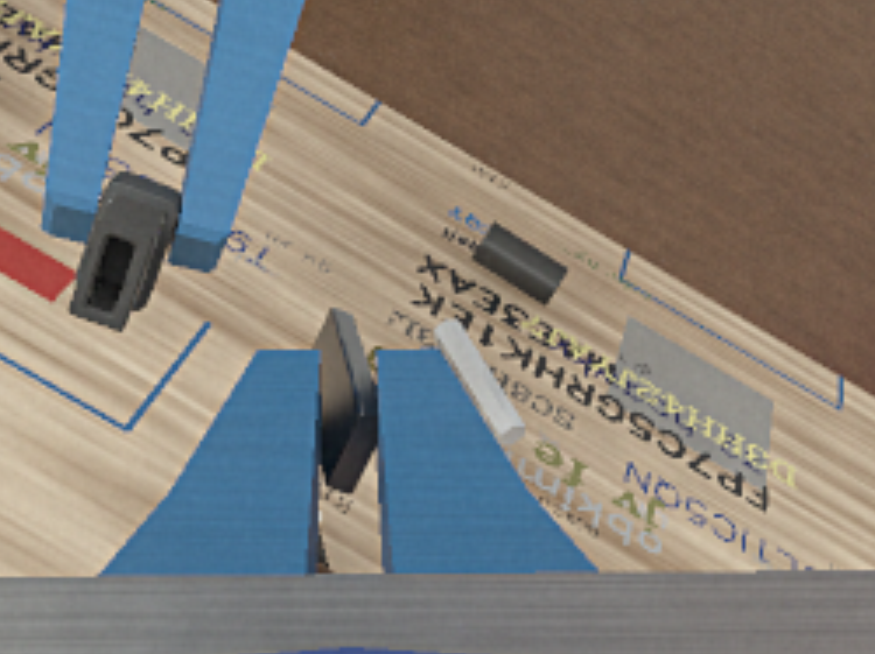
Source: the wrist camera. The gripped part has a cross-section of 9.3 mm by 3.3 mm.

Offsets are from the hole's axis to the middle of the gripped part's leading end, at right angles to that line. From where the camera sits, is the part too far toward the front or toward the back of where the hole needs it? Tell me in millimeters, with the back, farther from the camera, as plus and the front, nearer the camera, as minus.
+2 mm

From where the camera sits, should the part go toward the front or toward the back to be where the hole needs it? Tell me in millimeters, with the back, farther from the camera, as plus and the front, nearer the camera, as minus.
-2 mm

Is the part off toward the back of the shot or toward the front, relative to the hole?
Toward the back

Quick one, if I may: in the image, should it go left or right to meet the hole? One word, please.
left

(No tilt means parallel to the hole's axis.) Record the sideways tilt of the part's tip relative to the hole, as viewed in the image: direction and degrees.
Left, 4.3°

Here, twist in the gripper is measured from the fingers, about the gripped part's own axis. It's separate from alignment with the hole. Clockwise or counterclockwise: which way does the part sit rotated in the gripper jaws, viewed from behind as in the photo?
Clockwise
